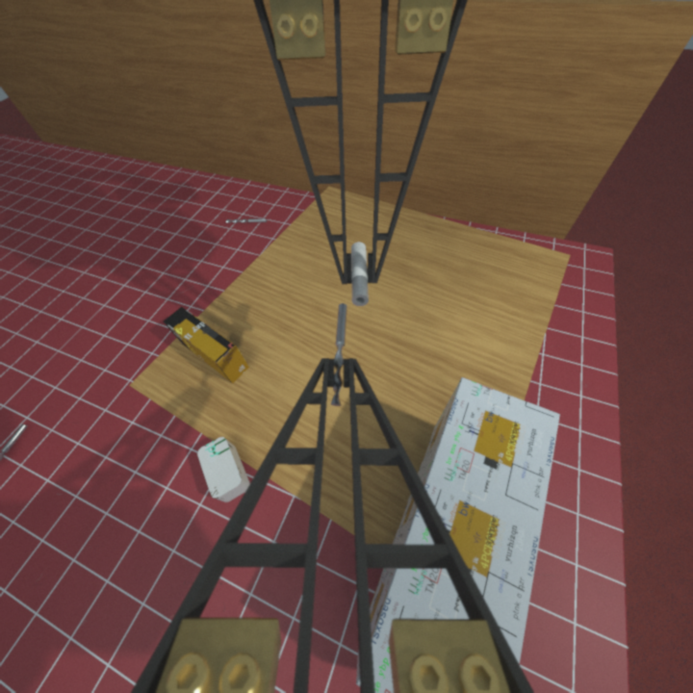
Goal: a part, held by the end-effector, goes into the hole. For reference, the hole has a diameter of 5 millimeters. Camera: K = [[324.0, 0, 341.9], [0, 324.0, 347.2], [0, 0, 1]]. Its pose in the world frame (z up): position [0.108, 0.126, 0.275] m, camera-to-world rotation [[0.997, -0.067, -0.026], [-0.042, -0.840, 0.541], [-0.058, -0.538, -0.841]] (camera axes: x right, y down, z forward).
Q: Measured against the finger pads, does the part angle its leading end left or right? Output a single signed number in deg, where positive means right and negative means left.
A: 3
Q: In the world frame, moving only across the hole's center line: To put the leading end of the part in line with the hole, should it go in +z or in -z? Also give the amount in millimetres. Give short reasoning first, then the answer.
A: Move right ≈ 9.3 mm, along [1.00, -0.05, -0.02]
Move away from the camera ≈ 4.5 mm, along [-0.03, -0.04, -1.00]
z: 9.3 × -0.02 + 4.5 × -1.0 = -4.7 mm
Answer: -z, 4.7 mm
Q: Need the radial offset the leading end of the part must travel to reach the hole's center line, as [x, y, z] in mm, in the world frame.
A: [9.2, -0.6, -4.7]
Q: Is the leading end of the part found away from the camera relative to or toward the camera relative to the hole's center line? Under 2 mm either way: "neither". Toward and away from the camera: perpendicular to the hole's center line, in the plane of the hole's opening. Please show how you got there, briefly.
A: Leading end at [342, 305], hole at [360, 300]
Gap along the axis ≈ 7.6 mm
Pushed straight in, it lands at [342, 295]
Its miss has a component of 5.8 px toward the camera
Scale that way ≈ 1.3 px/mm
Offset = 5.8 / 1.3 = 4.5 mm
Answer: toward
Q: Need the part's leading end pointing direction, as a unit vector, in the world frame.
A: [0.09, 0.99, -0.05]
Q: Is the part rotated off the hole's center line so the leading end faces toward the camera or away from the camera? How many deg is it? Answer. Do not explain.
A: away, 1°
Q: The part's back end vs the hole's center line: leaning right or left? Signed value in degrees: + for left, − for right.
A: 3
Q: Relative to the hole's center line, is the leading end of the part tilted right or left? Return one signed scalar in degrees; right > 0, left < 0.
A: 3
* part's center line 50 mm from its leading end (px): [336, 391]
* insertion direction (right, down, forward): [0.01, -0.82, 0.57]
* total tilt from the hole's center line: 3°
